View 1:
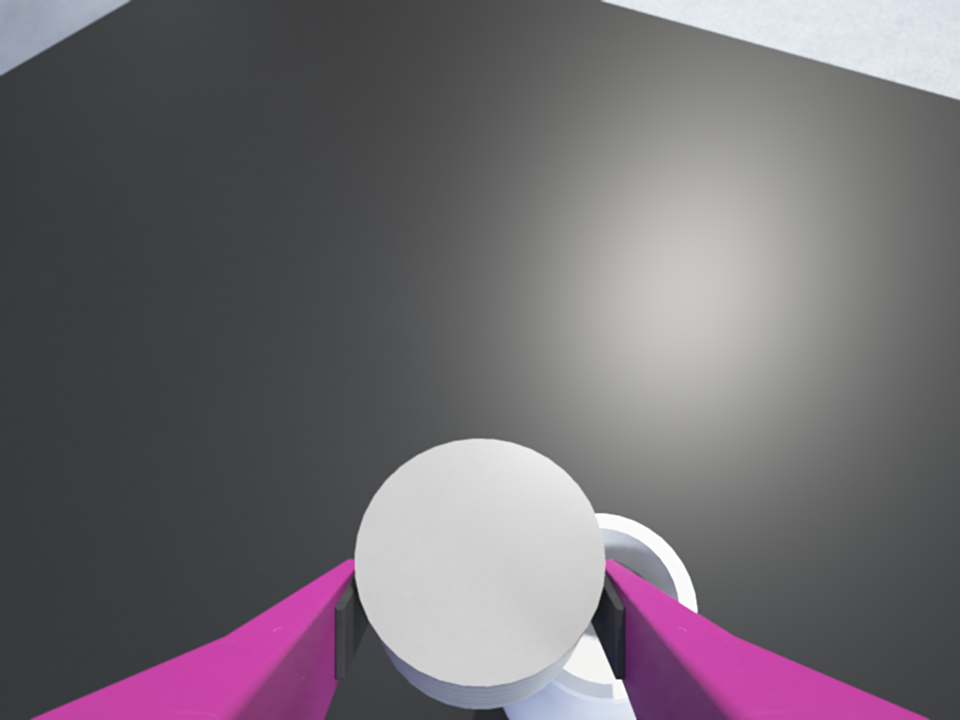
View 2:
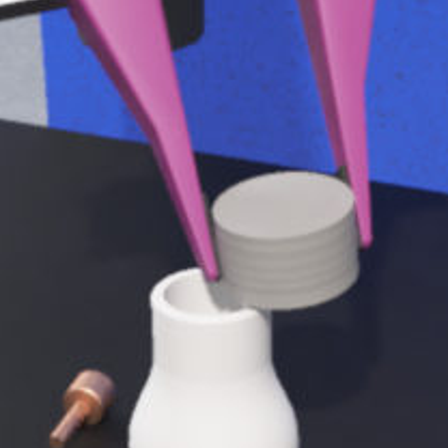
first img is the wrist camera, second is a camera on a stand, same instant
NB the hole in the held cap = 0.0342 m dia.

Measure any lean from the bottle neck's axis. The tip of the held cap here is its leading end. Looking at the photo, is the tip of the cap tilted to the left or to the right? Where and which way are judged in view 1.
To the left.
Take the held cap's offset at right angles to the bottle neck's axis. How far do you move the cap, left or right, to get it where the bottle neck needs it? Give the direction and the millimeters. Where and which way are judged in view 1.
21.6 mm right
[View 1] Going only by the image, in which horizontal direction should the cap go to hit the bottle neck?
Rightward
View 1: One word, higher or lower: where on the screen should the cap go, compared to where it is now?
lower
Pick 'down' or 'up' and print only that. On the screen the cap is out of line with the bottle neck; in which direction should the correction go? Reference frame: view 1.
down
